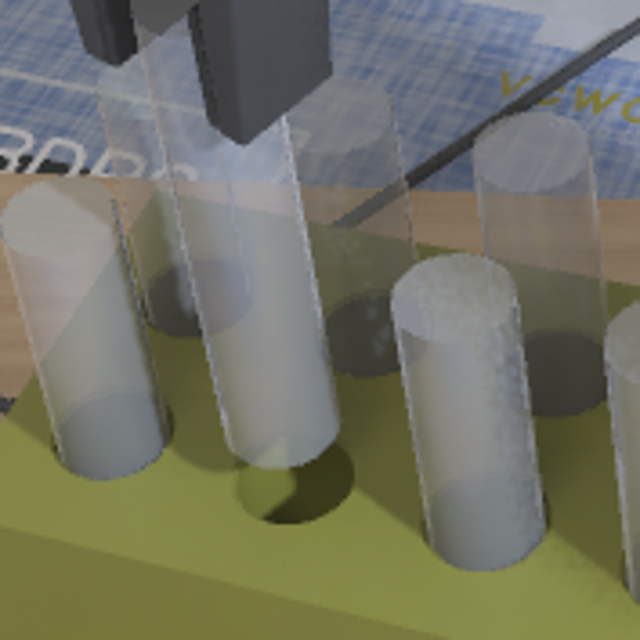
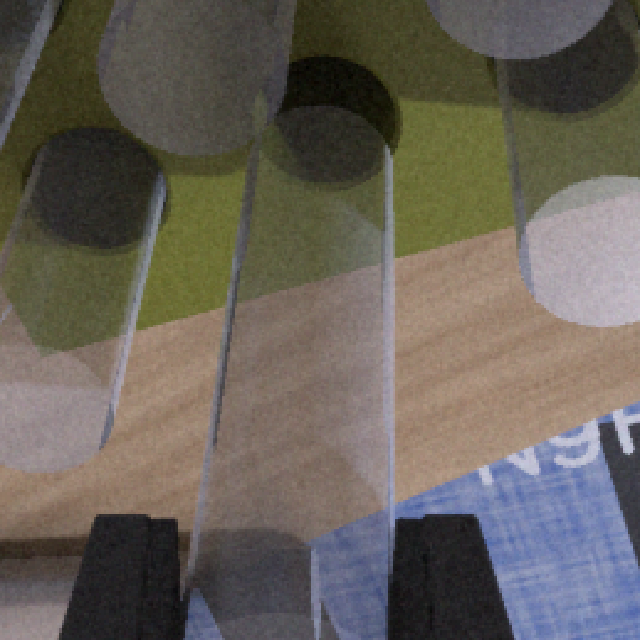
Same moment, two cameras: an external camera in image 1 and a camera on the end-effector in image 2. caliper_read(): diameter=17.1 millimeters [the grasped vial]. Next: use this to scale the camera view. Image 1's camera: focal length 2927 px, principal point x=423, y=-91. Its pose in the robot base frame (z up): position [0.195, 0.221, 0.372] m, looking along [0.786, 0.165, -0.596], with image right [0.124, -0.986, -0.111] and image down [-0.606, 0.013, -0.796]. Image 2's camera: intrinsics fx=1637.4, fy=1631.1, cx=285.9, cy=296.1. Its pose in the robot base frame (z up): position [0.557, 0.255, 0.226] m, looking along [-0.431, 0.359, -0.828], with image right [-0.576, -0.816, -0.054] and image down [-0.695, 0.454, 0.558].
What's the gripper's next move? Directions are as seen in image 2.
It's lined up and straight, so push it straight in.
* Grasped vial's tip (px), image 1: x=283, y=429
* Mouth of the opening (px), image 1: x=294, y=475
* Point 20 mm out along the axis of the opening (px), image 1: x=275, y=380
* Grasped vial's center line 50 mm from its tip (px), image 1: x=232, y=176
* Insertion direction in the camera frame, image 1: [0.11, 0.80, 0.60]
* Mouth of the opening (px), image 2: x=323, y=123
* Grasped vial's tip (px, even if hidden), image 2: x=320, y=166
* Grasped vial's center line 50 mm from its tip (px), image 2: x=301, y=433
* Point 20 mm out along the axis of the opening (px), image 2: x=317, y=207
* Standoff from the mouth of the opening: 10.1 mm
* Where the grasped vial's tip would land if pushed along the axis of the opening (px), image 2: x=323, y=125
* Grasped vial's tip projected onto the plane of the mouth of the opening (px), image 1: x=293, y=476
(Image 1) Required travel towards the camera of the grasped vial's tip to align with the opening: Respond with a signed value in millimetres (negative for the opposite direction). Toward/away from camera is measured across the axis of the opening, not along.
-0.1
